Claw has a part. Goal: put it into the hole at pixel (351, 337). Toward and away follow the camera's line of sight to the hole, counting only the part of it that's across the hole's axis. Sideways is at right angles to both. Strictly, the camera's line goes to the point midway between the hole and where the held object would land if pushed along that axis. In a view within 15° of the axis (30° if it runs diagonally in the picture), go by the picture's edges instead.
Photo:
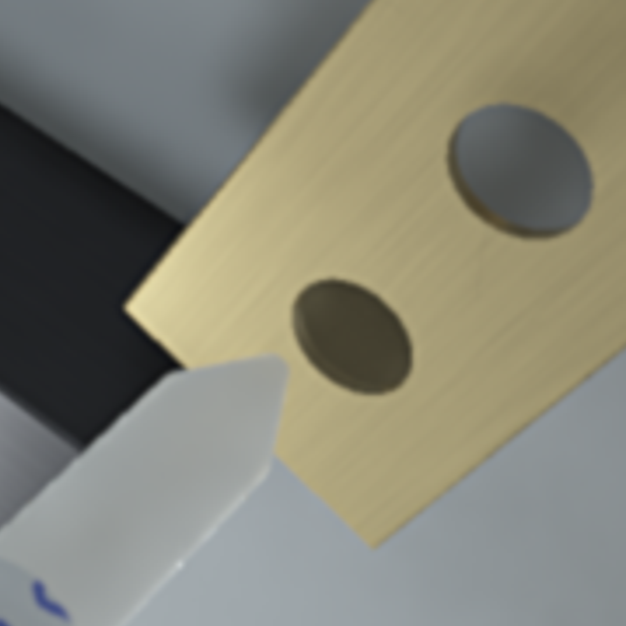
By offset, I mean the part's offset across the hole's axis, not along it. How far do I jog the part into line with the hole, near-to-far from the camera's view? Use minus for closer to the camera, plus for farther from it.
+10.0 mm
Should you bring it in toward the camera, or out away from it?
Out away from it
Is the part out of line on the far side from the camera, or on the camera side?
On the camera side, 10.0 mm.
